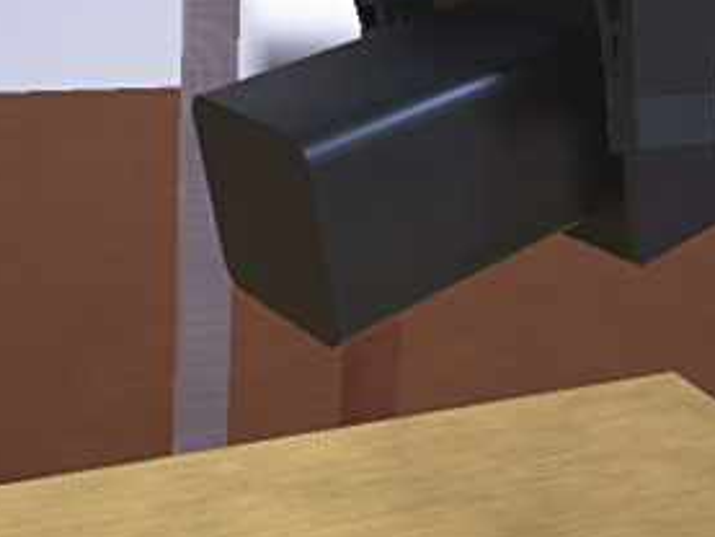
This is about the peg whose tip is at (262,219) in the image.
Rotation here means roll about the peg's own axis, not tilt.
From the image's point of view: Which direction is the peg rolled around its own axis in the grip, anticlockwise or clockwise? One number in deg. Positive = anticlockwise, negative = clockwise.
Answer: -16.9
